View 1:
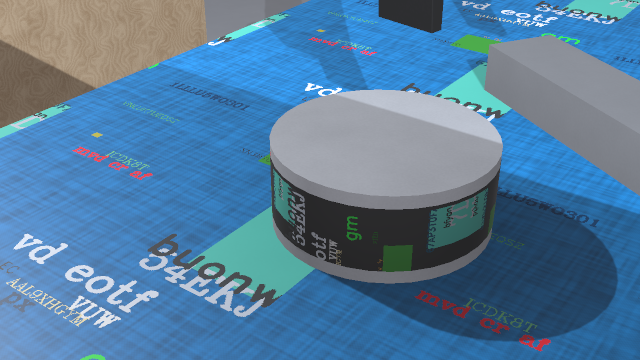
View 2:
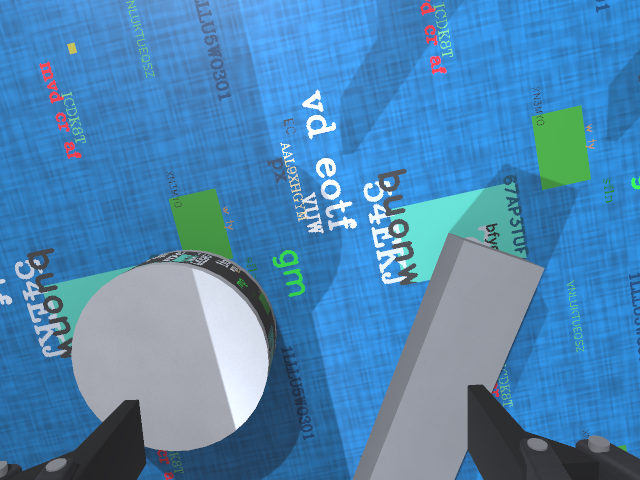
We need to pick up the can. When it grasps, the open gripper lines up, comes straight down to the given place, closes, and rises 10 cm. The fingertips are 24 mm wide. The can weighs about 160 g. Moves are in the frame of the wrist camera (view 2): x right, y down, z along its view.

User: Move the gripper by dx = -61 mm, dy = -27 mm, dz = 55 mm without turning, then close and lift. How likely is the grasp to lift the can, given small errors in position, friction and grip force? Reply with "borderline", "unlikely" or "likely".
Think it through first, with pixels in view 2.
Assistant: Open fingertips: (55, 321) and (293, 310)
Their height above the table: 21 mm
Way in: clear.
The fingers overlap it by 14 mm from their tips.
Width at the pads: 83 mm
Once gripped, the pads press on it about 10° from head-on.
Weight: about 160 g
Center of mass: (182, 345), 15 mm horizontally from the middle of where it's gripped
The pads can hold that.
Answer: likely

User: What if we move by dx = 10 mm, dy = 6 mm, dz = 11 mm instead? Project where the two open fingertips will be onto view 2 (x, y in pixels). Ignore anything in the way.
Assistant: (182, 436) and (485, 423)

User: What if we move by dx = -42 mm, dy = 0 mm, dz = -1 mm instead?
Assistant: (15, 433) and (341, 419)

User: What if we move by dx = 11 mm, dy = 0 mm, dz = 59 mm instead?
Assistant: (215, 378) and (449, 367)

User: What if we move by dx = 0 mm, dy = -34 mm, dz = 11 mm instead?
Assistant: (154, 325) and (457, 311)
